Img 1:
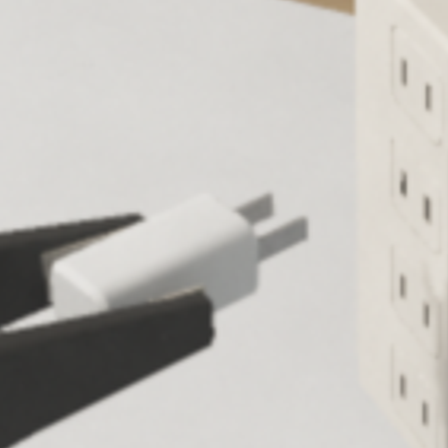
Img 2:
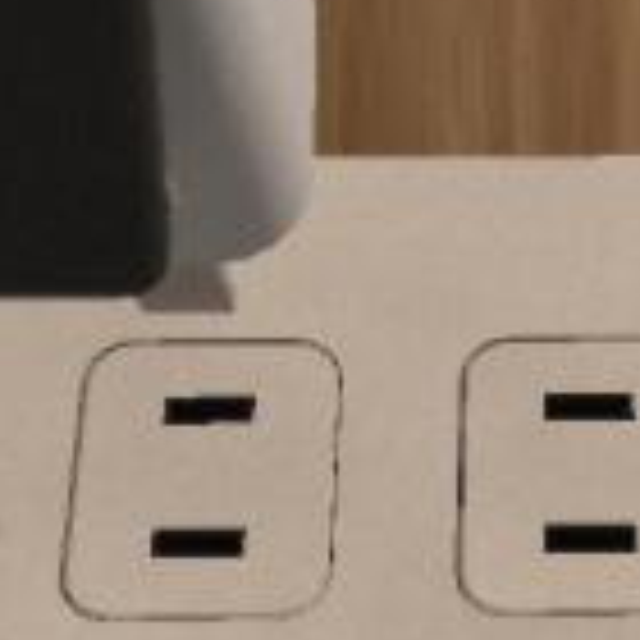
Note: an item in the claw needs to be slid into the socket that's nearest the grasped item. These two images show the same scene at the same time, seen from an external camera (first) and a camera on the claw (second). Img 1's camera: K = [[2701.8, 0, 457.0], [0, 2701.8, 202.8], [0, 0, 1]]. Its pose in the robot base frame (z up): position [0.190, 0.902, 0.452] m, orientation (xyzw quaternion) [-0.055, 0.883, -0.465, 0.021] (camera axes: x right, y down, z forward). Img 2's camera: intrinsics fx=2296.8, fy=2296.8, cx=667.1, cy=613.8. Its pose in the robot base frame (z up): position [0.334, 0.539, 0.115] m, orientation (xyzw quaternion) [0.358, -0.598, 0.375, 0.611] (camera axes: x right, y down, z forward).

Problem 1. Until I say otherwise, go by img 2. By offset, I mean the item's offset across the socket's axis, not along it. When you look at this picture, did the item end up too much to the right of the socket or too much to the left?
right
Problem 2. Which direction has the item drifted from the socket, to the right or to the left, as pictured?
It has drifted to the right.
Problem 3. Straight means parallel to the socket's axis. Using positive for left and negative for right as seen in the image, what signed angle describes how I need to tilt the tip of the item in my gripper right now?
4°
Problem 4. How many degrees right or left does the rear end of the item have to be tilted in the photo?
4° right.
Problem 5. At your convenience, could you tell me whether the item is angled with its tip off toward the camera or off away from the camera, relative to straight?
Away
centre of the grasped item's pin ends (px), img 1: (289, 215)
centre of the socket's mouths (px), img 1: (415, 196)
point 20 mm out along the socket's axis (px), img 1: (340, 217)
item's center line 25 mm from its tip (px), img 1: (205, 255)
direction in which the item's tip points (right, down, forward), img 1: [0.75, -0.37, 0.55]
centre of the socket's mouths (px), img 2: (203, 475)
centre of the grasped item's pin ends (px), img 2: (193, 219)
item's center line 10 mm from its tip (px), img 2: (166, 156)
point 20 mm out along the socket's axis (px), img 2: (161, 334)
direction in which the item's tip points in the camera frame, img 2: [-0.02, 0.24, 0.97]
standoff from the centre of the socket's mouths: 33.2 mm
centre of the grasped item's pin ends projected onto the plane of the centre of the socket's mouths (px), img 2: (259, 470)
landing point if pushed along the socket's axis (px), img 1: (414, 180)
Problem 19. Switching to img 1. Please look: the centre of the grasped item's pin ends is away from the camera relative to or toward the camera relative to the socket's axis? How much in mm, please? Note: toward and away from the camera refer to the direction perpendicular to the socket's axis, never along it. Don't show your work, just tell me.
2.4 mm toward
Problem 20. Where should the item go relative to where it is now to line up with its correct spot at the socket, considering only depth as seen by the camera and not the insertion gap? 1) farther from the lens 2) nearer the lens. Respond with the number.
1
